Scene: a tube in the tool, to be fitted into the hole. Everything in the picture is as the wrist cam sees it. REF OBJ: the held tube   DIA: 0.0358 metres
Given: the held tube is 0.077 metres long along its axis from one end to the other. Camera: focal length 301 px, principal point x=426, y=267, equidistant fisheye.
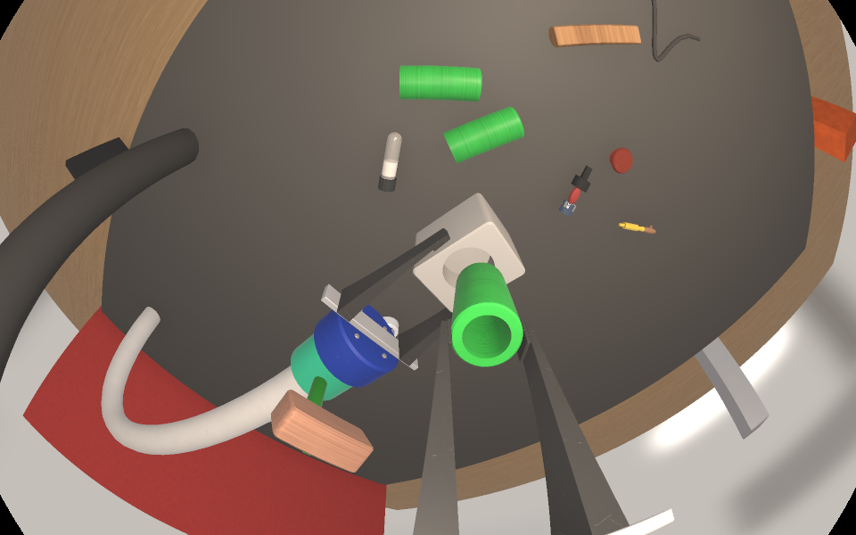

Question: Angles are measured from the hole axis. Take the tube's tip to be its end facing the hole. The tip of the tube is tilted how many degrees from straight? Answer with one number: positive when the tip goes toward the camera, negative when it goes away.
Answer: -20°
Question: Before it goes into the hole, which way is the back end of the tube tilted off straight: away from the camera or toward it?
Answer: The back end is tilted 20° toward the camera.
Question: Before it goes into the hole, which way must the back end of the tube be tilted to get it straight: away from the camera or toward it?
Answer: The back end must be tilted 20° away from the camera.
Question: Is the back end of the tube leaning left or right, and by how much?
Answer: Left, 2°
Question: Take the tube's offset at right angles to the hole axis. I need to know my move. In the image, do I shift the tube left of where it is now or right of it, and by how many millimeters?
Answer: Left of it, 6.1 mm
